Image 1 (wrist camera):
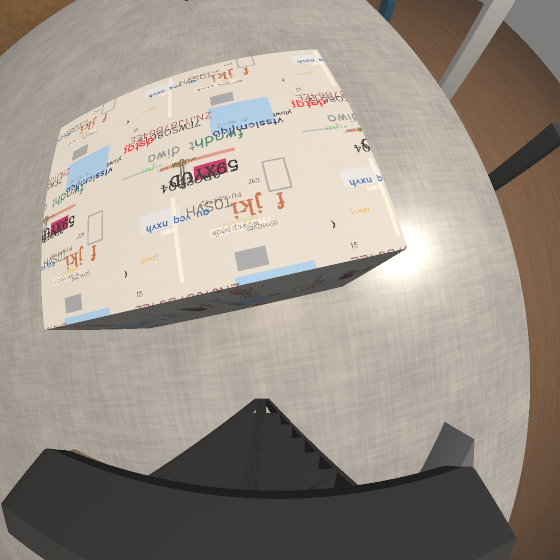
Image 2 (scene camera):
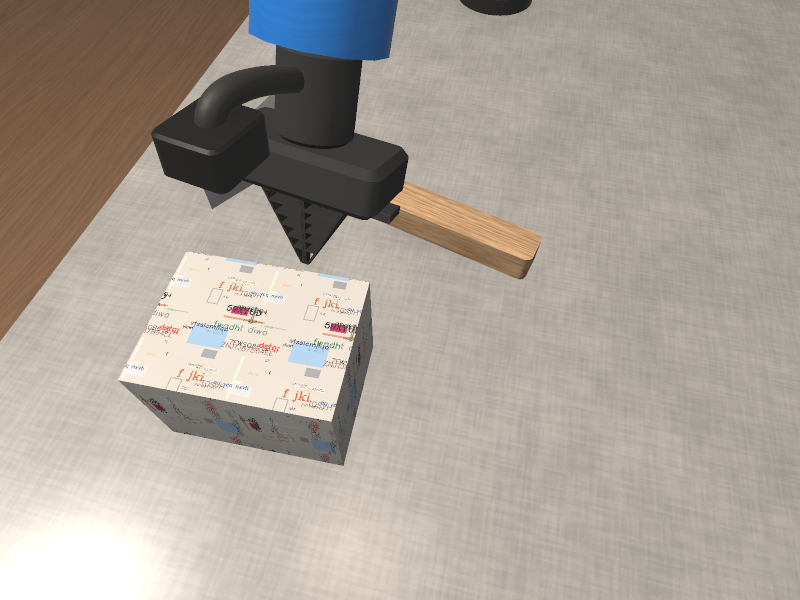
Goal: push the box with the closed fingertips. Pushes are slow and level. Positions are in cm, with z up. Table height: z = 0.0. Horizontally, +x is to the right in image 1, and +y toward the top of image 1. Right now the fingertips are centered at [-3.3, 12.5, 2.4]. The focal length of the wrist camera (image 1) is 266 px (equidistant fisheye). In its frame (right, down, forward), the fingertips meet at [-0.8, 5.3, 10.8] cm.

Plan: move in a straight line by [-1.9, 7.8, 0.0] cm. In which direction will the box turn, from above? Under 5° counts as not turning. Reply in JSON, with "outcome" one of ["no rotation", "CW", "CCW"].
{"outcome": "no rotation"}

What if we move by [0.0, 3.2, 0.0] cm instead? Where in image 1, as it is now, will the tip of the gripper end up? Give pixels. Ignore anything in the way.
[261, 330]

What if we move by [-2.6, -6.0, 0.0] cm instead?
[213, 501]

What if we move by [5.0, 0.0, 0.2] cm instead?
[374, 398]
